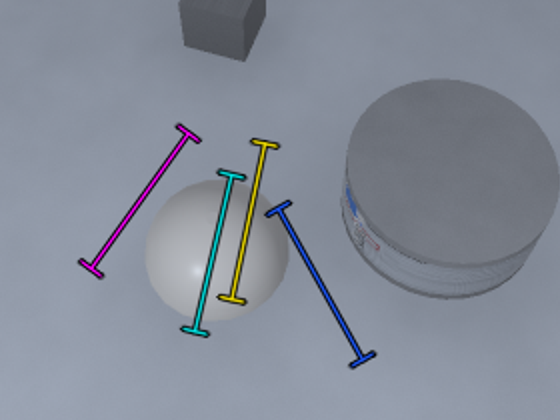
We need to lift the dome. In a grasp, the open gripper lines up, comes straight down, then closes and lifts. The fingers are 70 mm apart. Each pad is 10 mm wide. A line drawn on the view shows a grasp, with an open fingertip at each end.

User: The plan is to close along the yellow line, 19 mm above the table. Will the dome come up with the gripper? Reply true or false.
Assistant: false
